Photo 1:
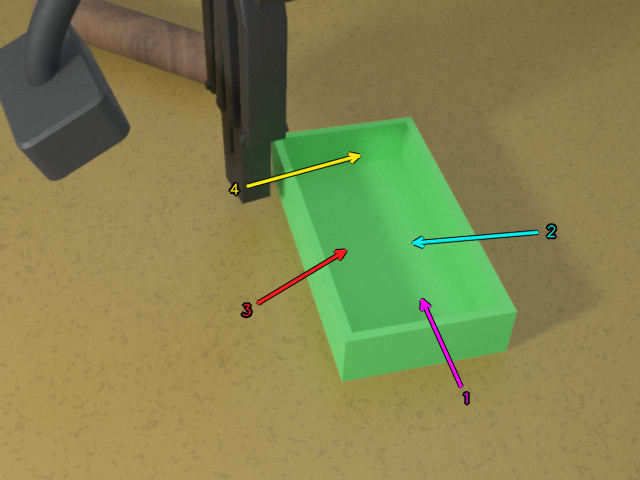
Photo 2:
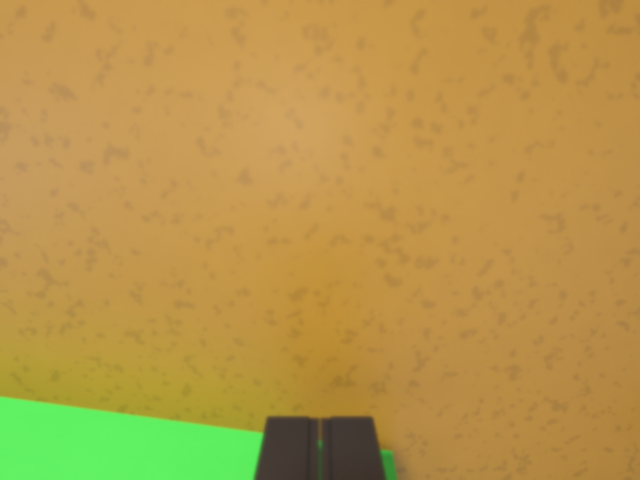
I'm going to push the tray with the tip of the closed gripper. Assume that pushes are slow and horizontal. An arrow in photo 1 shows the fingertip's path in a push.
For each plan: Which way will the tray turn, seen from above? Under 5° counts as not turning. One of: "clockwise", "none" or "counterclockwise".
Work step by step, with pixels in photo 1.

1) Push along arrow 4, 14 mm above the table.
Center of mass: (379, 241)
Path: (247, 186) to (358, 155)
Looking along the push, its line passes 56 mm left of the center of mass.
Pushing on the left turns it clockwise.
Answer: clockwise
